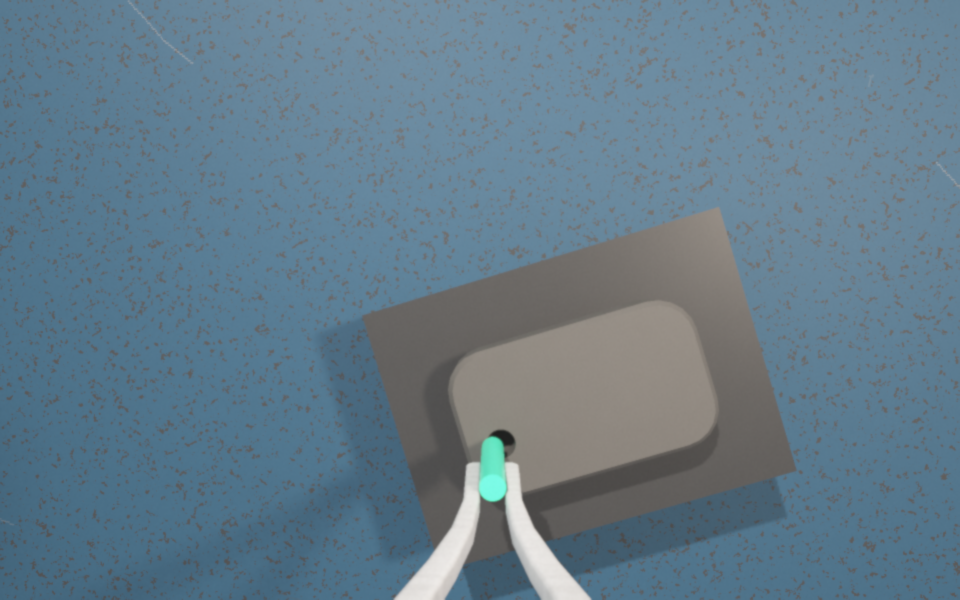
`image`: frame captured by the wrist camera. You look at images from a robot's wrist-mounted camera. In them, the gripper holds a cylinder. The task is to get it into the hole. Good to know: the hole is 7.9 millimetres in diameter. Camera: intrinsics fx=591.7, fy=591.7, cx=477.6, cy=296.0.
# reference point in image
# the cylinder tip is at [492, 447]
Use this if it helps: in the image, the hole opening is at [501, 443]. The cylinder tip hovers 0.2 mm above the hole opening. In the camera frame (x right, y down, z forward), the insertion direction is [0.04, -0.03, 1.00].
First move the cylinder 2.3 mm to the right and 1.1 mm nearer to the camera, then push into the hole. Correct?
Yes. It's already straight, so go ahead.

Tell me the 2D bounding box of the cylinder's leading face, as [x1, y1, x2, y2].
[481, 437, 503, 458]

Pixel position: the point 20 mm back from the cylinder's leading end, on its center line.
[492, 472]

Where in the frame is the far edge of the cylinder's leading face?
[492, 458]

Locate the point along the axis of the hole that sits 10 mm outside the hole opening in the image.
[501, 455]

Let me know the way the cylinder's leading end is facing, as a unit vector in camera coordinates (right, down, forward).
[0.02, -0.03, 1.00]

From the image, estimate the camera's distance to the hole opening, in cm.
16.3 cm

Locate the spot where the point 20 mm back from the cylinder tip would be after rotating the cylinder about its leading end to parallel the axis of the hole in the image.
[491, 472]

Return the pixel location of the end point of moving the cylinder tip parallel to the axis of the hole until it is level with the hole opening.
[492, 447]

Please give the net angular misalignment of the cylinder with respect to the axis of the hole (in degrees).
1
